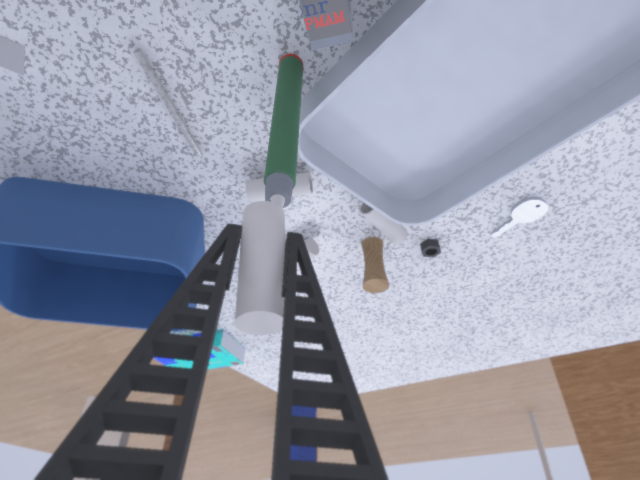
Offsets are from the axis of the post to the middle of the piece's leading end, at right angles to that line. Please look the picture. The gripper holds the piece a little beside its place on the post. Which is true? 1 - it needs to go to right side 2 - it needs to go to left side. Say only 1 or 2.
1

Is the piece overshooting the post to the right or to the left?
left

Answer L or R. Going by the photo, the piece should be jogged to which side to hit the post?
R

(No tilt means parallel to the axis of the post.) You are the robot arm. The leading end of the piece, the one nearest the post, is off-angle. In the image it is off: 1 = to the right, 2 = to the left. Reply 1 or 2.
2

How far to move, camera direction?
9.2 mm away from the camera.

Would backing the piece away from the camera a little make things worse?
No
